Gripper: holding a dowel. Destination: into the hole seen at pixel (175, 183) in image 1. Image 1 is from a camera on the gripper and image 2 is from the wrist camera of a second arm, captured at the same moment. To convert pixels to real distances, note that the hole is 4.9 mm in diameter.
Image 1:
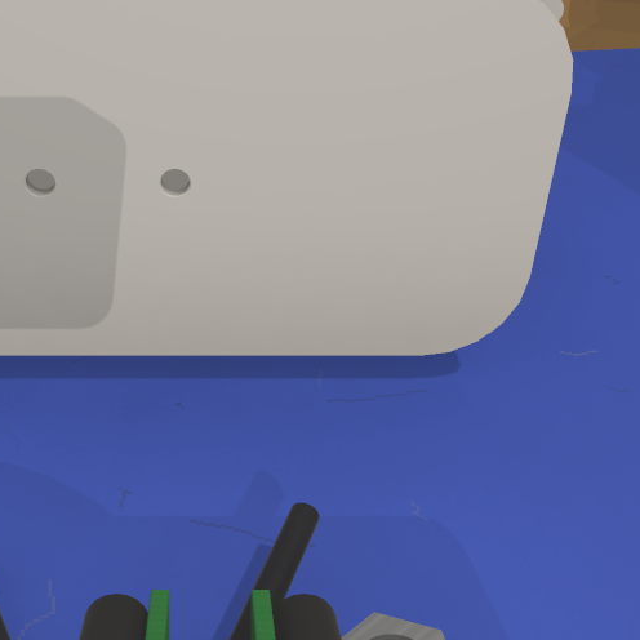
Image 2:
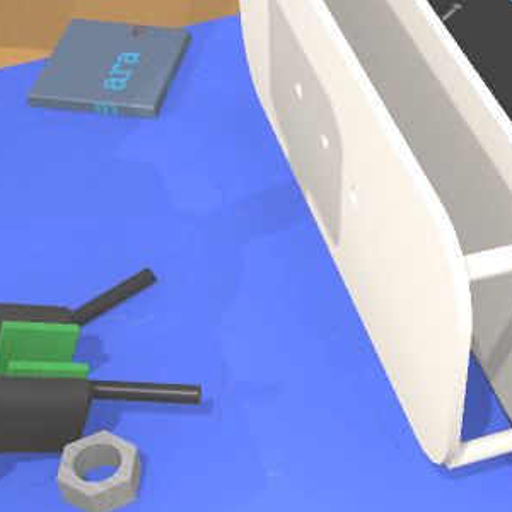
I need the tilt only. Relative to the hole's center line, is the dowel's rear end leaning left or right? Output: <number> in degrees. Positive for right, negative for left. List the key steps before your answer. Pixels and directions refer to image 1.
Leading end at [304, 514]
10 mm back along its center line: [283, 560]
If it were straight, that would be at [310, 564]
The difference has a component of 26.1 px left
At about 6.98 px/mm, that's 26.1 / 6.98 = 3.7 mm
Its rear end leans asin(3.7 / 10) = 22° that way, so its leading end points right
Final answer: -22
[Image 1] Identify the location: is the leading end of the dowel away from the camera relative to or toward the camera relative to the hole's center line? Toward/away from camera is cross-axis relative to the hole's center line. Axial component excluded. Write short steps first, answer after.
Image 1: leading end at [304, 514], hole at [175, 183]
Image 2: leading end at [199, 394], hole at [353, 196]
Let g be the gap along the axis, d the offset away from image 1's camera, and s the offset to the right in image 1
s ≈ 18.7 mm
In image 1 it looks 47.9 mm out along the axis: 0.45 g + 0.89 d - 0.11 s = 47.9
In image 2 it looks 45.1 mm out along the axis: 0.97 g + 0.15 d - 0.19 s = 45.1
Solving: g = 45.0 mm, d = 33.4 mm
Final answer: Away
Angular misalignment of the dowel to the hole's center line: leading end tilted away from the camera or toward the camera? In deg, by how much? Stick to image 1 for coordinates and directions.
Away, 2°
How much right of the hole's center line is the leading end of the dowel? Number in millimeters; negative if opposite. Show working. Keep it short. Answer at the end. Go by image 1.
Leading end at [304, 514], hole at [175, 183]
Gap along the axis ≈ 44.8 mm
Pushed straight in, it lands at [286, 340]
Its miss has a component of 105.2 px right
Scale that way ≈ 5.61 px/mm
Offset = 105.2 / 5.61 = 18.8 mm
Final answer: 18.8
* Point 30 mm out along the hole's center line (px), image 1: [169, 278]
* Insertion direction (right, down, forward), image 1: [0.00, -0.59, 0.81]
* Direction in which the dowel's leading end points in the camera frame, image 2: [1.00, 0.05, 0.04]
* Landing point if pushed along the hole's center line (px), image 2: [380, 349]
